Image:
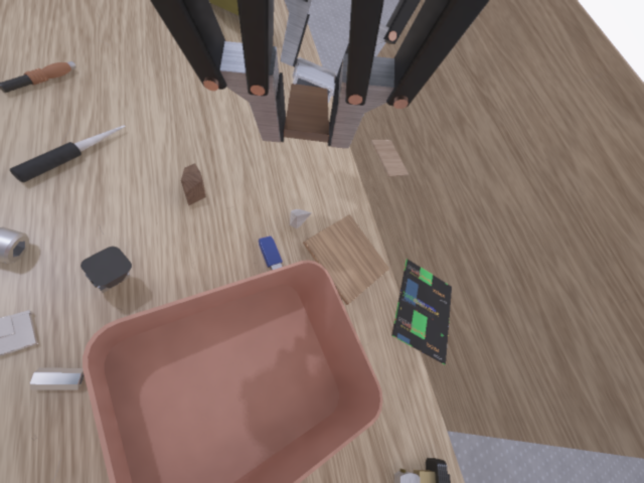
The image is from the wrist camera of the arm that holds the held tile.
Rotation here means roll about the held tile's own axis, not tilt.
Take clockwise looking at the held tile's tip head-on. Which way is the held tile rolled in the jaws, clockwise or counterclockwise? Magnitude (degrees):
3° counterclockwise

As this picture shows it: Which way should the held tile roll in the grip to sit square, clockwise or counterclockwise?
Counterclockwise

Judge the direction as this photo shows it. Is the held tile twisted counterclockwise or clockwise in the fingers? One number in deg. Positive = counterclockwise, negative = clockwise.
-3
